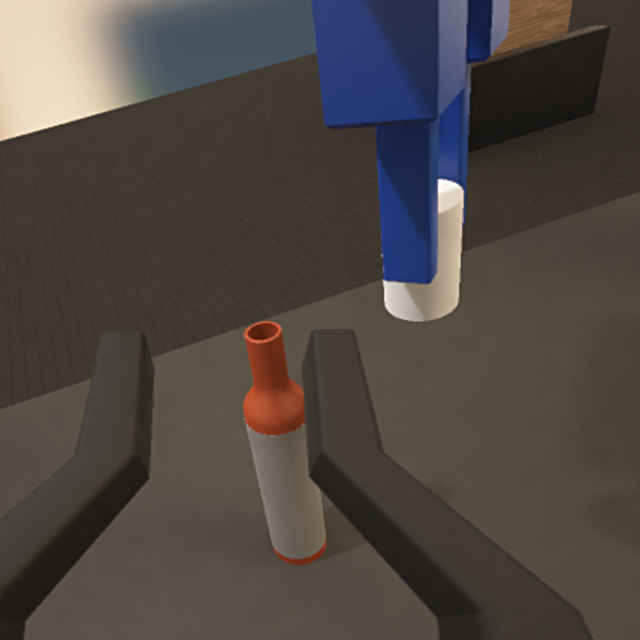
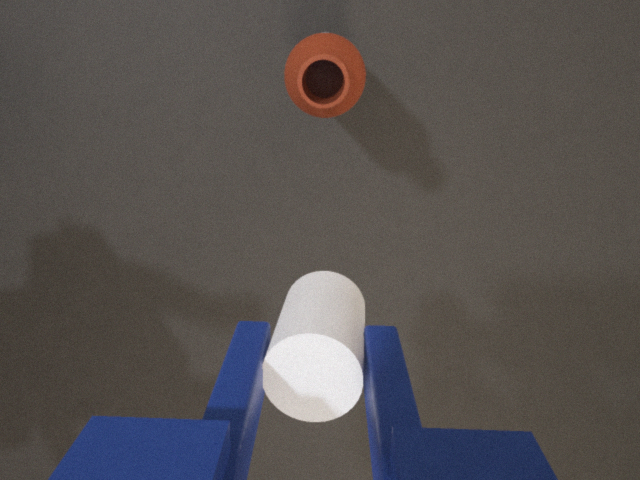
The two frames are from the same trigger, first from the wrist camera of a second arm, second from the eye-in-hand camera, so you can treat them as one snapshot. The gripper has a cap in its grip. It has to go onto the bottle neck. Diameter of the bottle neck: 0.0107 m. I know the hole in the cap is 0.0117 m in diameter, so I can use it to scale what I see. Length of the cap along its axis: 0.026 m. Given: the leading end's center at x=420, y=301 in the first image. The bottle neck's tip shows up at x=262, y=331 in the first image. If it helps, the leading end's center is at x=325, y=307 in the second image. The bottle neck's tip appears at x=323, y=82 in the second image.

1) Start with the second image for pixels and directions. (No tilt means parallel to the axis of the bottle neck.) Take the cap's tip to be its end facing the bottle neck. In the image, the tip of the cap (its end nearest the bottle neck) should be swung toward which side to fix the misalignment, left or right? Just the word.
left

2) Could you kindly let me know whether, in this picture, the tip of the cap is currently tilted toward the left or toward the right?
The tip is tilted toward the right.

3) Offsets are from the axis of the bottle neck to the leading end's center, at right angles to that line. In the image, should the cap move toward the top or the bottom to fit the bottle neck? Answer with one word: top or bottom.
top

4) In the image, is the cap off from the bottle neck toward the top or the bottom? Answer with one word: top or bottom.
bottom
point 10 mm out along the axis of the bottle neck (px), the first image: x=257, y=301
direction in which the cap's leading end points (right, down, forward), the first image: [0.22, 0.72, 0.66]
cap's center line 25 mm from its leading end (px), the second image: x=312, y=376
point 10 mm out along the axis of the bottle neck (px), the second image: x=322, y=85
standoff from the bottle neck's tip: 14.5 mm
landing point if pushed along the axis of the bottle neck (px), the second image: x=325, y=279
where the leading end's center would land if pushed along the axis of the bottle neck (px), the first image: x=419, y=351

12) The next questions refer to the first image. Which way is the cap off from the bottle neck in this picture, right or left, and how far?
Right, 40.3 mm

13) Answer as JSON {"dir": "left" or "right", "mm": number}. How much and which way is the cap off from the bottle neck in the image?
{"dir": "right", "mm": 40.3}
